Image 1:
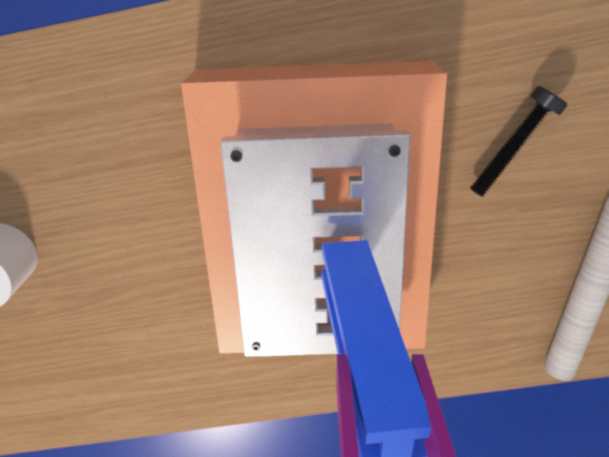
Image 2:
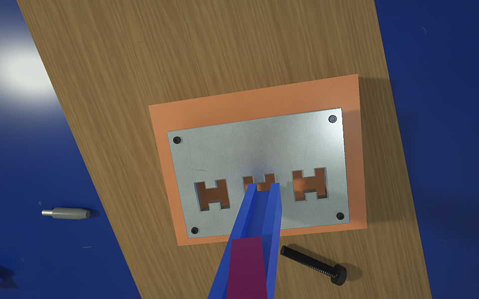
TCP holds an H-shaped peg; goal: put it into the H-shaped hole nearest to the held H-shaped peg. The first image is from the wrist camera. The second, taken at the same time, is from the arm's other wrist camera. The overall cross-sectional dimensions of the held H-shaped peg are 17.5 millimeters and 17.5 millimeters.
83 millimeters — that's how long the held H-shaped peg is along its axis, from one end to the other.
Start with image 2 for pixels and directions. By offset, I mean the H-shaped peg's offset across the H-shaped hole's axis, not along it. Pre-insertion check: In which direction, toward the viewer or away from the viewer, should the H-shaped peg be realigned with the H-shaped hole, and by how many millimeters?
Toward the viewer, 2 mm
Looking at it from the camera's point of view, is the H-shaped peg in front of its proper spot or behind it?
behind
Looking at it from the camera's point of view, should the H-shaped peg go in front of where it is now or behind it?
front
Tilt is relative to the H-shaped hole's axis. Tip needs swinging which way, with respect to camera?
Away from the camera.
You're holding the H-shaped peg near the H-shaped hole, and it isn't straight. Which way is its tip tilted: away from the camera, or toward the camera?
toward
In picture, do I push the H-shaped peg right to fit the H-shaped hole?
No
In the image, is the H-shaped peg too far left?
No
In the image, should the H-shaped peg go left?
Yes
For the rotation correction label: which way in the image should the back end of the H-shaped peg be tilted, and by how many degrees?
Right, 6°
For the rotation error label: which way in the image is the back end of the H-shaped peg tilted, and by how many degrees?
Left, 6°
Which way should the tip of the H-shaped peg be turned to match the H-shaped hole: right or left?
Left
